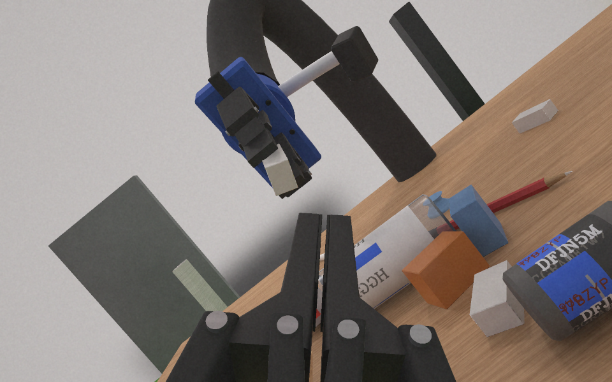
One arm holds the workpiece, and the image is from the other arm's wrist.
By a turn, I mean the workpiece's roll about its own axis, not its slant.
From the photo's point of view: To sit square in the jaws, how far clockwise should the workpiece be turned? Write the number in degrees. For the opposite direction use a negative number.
-19
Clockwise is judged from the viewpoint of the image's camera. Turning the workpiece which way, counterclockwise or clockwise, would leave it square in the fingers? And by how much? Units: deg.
19 degrees counterclockwise
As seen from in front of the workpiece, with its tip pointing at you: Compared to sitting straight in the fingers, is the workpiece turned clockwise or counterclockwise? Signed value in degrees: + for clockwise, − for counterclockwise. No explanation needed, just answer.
19
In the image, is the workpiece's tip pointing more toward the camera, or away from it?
Toward
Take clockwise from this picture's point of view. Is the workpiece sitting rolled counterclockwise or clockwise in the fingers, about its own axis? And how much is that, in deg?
19 degrees clockwise
